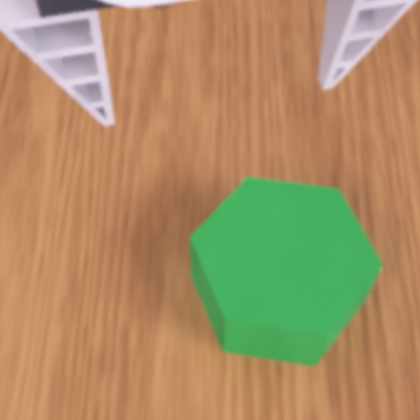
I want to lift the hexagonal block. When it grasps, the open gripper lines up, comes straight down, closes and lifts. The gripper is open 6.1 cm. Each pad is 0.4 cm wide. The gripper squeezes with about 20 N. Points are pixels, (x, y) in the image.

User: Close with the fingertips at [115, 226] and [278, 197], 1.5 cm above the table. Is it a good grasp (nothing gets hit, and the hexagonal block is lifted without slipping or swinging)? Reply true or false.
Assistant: false
